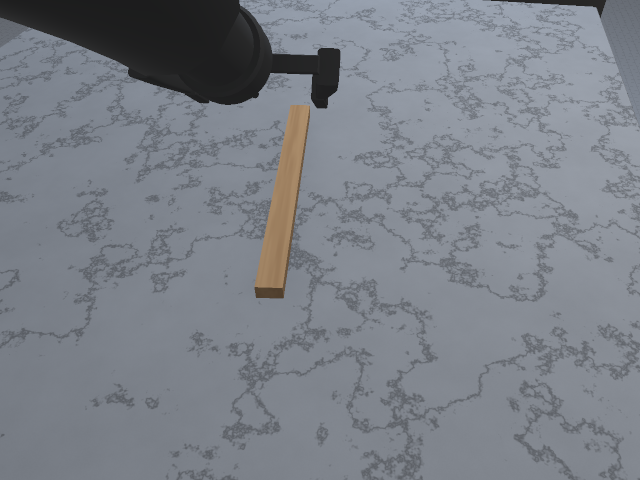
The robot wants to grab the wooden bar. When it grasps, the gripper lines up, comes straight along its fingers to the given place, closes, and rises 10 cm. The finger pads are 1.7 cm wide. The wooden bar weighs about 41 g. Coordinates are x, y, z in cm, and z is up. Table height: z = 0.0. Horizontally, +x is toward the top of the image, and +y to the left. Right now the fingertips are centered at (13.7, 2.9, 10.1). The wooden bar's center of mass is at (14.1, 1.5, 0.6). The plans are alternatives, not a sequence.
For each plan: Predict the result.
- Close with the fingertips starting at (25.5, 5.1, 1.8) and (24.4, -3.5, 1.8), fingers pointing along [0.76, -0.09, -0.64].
It slips out of the fingers as they lift.
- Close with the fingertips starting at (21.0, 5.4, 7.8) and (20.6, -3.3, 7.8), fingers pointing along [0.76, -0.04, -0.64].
The fingers miss it, and close on air.
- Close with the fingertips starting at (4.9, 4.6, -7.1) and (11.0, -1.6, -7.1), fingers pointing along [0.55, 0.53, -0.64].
A finger hits the table on the way in.
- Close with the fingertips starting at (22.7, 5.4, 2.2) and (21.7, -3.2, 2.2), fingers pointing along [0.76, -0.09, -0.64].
The fingers miss it, and close on air.
